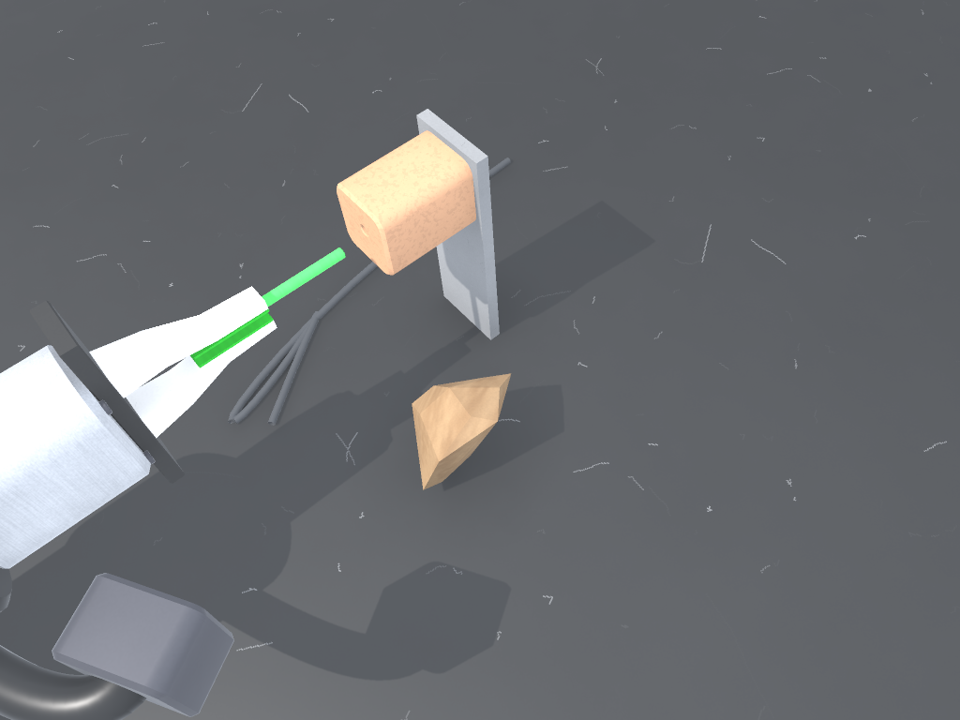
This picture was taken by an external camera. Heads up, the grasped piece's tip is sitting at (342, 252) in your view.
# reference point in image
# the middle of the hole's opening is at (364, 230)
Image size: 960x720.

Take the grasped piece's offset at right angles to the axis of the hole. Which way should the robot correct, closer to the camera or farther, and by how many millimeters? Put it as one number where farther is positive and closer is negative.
-2.4 mm
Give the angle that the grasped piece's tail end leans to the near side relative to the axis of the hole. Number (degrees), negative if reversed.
0
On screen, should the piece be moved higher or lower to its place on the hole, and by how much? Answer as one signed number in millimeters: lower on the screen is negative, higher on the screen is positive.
+2.4 mm
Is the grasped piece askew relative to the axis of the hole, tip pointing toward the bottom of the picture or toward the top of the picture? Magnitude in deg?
0 degrees
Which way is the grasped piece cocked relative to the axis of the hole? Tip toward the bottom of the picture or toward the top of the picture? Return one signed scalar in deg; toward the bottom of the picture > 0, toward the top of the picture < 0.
0
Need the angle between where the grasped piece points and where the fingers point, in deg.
0
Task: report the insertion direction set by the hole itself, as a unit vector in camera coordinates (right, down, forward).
[0.76, -0.56, 0.32]
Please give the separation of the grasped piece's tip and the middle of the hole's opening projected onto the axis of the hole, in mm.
10.8
